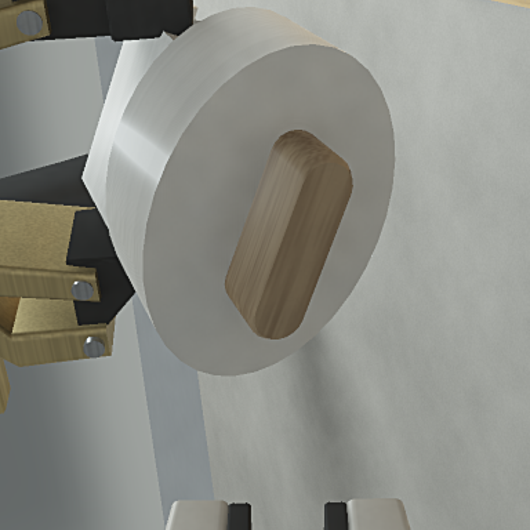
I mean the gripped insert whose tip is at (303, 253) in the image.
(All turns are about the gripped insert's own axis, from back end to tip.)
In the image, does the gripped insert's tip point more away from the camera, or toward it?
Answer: Toward
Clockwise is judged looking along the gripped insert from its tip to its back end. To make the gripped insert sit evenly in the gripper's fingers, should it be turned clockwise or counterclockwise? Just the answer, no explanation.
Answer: Counterclockwise
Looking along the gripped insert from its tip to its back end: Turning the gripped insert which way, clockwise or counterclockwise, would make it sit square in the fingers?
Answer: Counterclockwise
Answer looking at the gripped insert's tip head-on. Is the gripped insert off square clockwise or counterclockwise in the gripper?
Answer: Clockwise
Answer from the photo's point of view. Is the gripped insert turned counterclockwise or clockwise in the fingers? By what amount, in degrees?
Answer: Clockwise, 27 degrees
